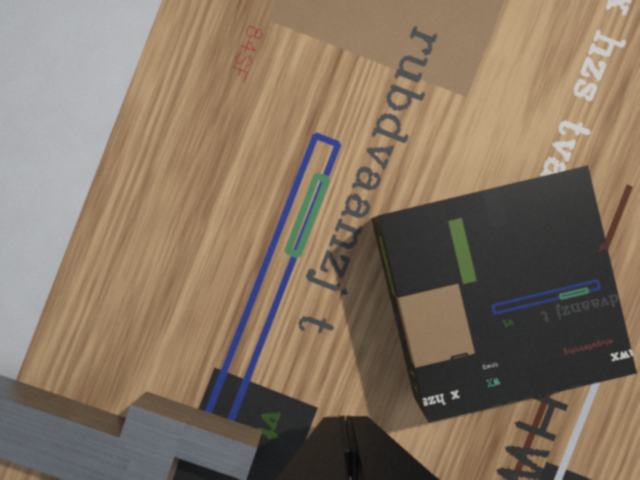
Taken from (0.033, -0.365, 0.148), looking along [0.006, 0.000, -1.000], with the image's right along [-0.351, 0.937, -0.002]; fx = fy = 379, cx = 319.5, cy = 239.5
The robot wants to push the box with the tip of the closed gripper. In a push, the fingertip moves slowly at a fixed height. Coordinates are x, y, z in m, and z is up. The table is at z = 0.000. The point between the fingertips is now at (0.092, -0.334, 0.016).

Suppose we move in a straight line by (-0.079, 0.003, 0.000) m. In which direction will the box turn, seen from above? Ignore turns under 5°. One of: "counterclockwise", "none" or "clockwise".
clockwise

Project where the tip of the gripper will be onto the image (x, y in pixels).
(433, 217)
